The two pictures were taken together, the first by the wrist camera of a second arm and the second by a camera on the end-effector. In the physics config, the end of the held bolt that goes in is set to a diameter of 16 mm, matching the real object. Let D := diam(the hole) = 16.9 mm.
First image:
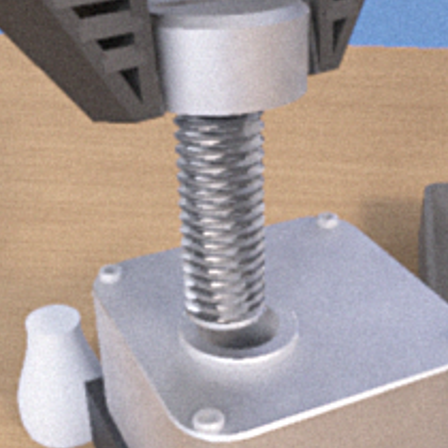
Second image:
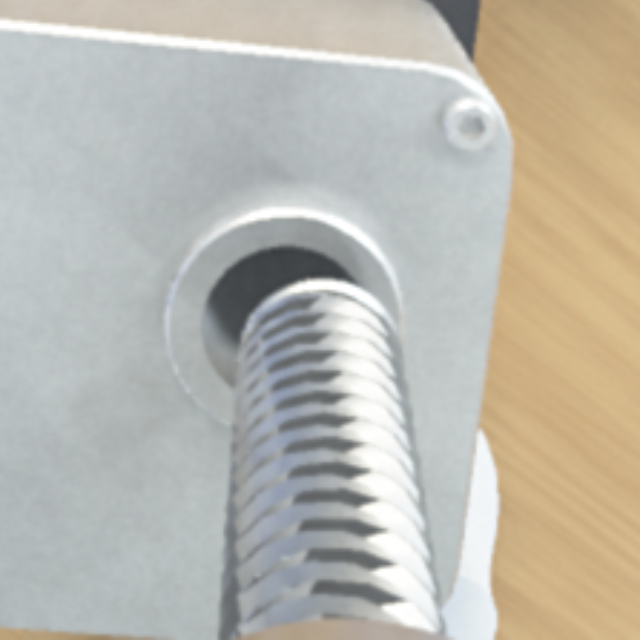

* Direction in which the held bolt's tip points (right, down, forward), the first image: [0.02, 0.87, 0.50]
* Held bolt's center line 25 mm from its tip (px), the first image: (221, 190)
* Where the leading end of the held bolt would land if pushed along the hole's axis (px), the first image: (225, 329)
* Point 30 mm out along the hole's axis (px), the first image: (237, 188)
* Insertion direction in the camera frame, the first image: [0.00, 0.82, 0.57]
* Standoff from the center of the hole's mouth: 5 mm
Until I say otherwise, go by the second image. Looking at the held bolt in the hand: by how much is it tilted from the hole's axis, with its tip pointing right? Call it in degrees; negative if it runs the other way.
+2.2
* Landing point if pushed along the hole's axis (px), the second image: (316, 322)
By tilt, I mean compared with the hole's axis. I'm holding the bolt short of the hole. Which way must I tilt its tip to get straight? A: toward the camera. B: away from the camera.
B
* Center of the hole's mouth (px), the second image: (285, 326)
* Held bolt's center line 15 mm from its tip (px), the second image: (324, 466)
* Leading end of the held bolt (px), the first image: (225, 310)
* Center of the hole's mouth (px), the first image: (238, 323)
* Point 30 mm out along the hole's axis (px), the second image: (296, 553)
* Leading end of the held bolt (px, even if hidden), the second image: (319, 349)
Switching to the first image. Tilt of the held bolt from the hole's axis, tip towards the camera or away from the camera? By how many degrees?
5.0 degrees towards
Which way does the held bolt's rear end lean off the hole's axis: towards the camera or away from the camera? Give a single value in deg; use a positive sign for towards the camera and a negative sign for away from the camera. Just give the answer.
-5.0
